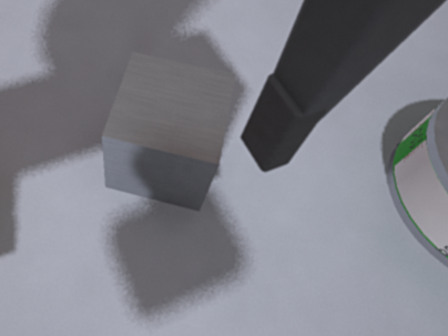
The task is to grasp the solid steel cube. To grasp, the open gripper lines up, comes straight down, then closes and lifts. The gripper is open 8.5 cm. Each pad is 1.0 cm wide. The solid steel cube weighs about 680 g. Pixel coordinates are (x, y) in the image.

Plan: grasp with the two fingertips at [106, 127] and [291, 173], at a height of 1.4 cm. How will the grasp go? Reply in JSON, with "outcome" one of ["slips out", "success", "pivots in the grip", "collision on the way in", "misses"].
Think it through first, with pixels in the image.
Way in: clear.
The fingers overlap it by 3.0 cm from their tips.
Width at the pads: 4.4 cm
Once gripped, the pads press on it head-on.
Weight: about 680 g
Center of mass: [166, 133], 0.1 cm horizontally from the middle of where it's gripped
The pads can hold that.
Answer: {"outcome": "success"}
